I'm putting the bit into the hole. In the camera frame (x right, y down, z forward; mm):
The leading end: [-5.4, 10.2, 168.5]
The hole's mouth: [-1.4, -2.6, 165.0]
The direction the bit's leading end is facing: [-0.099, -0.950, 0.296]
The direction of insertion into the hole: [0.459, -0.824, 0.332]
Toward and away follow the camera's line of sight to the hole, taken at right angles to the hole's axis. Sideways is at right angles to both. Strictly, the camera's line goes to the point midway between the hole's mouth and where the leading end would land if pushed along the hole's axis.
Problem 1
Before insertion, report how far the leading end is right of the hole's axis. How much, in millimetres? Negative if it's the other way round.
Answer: 3

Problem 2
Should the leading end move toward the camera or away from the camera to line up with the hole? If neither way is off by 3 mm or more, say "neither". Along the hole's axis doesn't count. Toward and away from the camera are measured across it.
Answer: Toward

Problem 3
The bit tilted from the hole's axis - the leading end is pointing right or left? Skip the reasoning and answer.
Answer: Left
